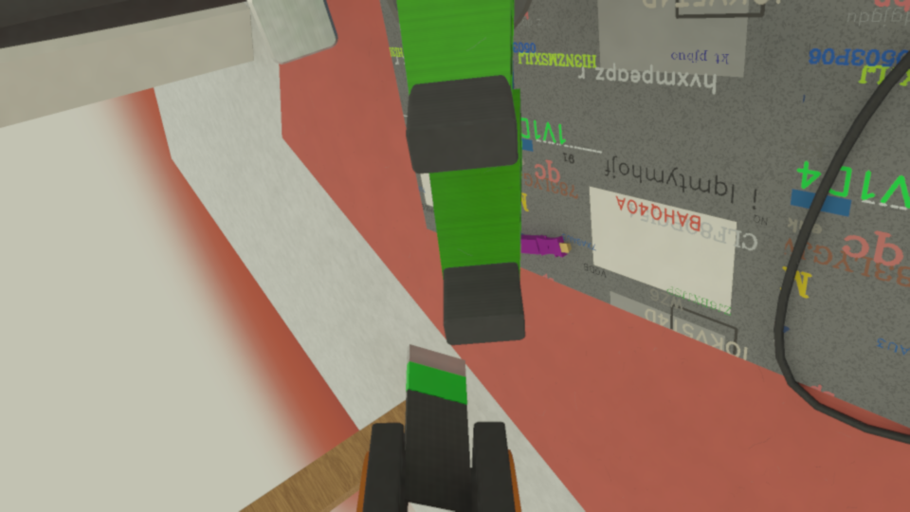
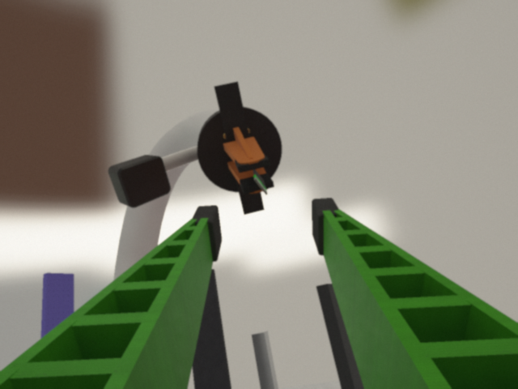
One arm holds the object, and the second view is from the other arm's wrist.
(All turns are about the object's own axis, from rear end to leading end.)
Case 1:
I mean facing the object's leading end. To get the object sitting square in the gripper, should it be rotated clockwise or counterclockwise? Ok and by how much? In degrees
Clockwise, 25°
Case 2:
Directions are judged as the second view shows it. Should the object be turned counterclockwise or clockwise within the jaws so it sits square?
Clockwise
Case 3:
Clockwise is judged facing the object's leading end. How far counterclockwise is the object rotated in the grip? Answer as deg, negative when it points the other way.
25
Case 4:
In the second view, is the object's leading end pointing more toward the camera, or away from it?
Toward
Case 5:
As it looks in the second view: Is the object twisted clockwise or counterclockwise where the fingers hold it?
Counterclockwise
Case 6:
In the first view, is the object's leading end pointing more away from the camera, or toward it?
Away
